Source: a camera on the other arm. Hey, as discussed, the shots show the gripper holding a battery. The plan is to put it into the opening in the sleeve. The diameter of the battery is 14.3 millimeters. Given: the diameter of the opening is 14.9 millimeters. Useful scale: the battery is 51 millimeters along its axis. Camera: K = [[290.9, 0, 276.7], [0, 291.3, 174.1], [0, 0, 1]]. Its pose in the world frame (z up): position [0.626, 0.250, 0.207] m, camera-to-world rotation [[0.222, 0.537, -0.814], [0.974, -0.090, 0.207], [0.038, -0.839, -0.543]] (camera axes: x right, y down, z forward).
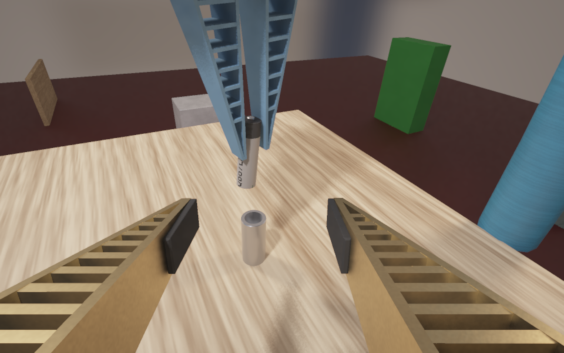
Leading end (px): (246, 184)
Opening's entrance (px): (253, 217)
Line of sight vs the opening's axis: 49 deg
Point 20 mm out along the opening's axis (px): (253, 198)
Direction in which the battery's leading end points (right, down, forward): [-0.11, 0.87, 0.48]
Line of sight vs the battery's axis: 59 deg
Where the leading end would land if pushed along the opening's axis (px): (247, 221)

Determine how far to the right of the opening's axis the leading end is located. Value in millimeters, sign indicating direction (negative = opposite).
-5.4

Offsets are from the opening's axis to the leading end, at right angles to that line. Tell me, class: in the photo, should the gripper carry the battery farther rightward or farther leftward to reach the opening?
It should carry it farther rightward.

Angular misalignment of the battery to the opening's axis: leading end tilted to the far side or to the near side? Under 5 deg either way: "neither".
neither

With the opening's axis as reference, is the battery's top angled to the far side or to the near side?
Far side

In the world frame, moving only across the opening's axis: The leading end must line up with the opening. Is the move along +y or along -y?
+y

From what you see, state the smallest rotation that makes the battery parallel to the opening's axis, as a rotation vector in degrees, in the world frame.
[5, 3, 0]

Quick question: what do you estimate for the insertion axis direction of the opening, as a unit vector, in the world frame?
[0.00, 0.00, -1.00]

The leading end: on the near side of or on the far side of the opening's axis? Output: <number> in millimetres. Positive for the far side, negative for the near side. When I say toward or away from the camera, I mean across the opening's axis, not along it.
-4.2

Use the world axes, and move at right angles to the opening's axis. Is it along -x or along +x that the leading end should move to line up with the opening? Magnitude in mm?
3.4 mm -x

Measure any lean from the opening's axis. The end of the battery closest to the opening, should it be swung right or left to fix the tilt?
It should be swung right.

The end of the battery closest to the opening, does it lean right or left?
It leans left.
